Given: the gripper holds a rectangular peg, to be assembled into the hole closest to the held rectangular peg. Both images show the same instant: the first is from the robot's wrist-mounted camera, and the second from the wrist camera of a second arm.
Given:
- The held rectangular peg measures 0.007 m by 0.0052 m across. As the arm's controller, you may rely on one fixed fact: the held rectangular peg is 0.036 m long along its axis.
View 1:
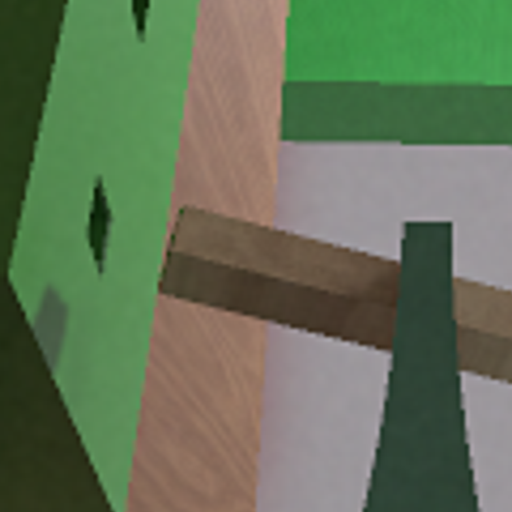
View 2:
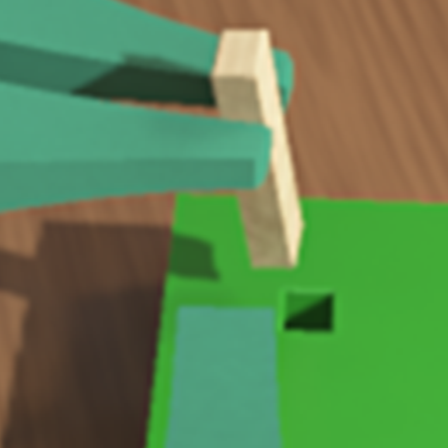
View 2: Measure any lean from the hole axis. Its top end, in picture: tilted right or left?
left
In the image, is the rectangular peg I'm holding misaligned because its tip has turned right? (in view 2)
Yes
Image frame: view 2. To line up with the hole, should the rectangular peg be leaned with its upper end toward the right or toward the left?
Its upper end should be leaned toward the right.
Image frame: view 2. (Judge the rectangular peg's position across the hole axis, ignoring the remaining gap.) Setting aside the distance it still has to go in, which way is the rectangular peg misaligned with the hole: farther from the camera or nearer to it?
Farther
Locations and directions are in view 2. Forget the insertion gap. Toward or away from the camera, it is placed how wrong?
Too far away from the camera
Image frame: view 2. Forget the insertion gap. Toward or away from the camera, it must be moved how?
Toward the camera
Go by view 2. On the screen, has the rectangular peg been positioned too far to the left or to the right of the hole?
It has been positioned too far to the left.
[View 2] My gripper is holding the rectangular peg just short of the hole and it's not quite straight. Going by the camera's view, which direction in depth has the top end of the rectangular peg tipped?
Toward the camera
